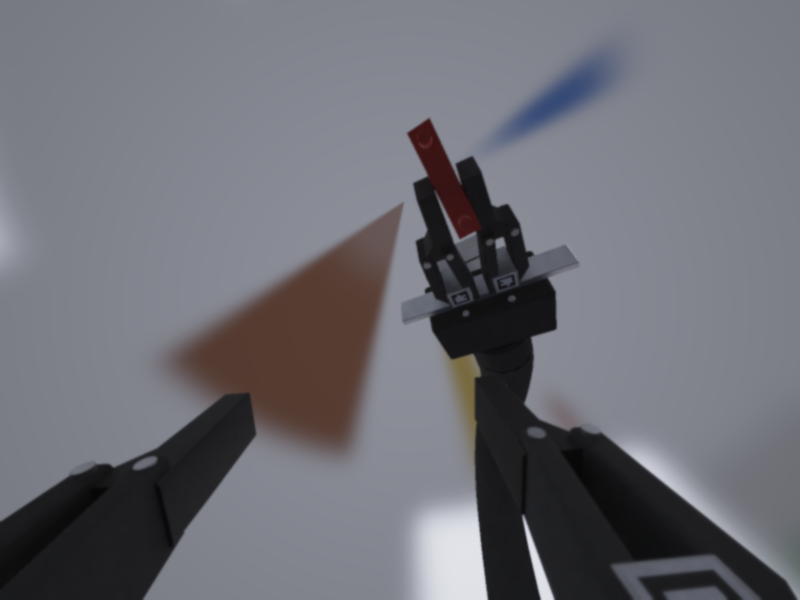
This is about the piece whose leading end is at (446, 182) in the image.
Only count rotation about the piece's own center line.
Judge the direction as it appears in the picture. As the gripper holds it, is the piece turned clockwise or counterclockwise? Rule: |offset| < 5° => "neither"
Counterclockwise
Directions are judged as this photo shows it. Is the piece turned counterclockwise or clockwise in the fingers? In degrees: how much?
Counterclockwise, 7°
